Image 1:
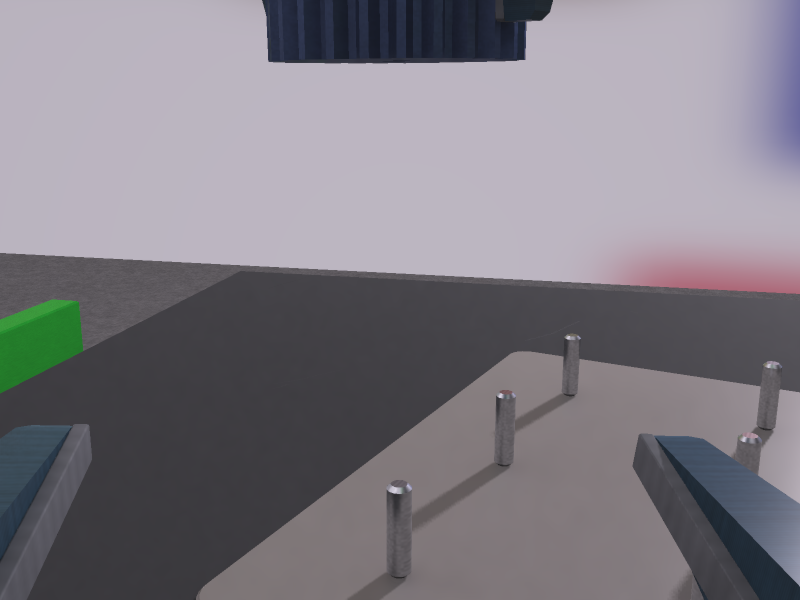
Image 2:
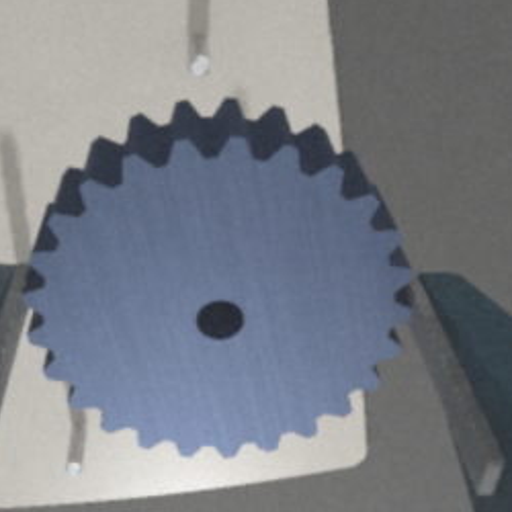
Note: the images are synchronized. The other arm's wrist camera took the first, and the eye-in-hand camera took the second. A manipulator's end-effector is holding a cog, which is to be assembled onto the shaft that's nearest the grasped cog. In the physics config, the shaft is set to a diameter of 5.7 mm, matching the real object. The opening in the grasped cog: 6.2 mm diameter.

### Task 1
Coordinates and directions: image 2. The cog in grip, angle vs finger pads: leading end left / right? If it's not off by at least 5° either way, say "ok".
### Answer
ok
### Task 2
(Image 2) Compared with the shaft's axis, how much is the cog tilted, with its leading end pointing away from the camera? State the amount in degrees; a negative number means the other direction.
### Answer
1
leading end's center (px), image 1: (397, 61)
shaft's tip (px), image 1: (399, 483)
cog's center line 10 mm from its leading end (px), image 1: (396, 7)
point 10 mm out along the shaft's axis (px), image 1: (399, 441)
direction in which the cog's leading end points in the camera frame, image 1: [0.01, 0.97, 0.25]
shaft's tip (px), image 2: (199, 67)
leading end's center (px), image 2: (215, 265)
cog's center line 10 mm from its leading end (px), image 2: (219, 305)
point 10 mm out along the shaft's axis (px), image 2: (199, 80)
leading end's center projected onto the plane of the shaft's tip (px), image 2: (201, 67)
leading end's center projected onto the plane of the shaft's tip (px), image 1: (396, 483)
